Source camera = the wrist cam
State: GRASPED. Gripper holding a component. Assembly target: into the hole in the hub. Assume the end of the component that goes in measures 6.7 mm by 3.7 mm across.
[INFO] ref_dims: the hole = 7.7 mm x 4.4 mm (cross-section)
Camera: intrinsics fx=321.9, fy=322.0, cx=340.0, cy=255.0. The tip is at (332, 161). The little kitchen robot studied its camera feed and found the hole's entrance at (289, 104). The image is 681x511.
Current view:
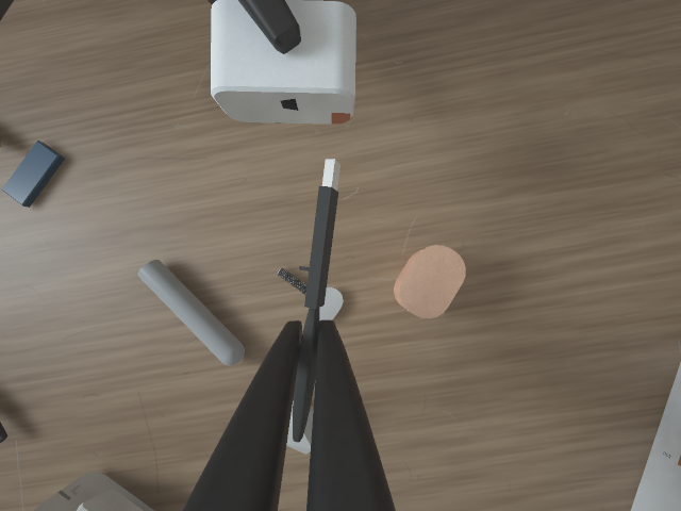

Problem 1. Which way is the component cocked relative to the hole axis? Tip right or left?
Right
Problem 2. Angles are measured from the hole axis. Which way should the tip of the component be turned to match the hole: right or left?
Left
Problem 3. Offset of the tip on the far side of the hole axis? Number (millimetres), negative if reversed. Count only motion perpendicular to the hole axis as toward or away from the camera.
13.1
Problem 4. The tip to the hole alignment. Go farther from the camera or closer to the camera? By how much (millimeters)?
13.1 mm closer
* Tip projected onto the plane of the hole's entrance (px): (333, 124)
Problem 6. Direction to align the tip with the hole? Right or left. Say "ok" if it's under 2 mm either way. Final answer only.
Left
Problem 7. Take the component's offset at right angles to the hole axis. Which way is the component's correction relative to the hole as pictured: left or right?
Left
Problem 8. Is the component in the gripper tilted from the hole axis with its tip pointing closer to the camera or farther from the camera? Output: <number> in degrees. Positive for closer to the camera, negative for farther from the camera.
1
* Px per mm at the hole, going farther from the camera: 1.6
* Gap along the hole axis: 12.1 mm
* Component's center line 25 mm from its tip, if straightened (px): (331, 236)
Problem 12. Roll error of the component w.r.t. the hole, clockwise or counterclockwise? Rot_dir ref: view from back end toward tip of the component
Counterclockwise
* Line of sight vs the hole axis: 66 deg
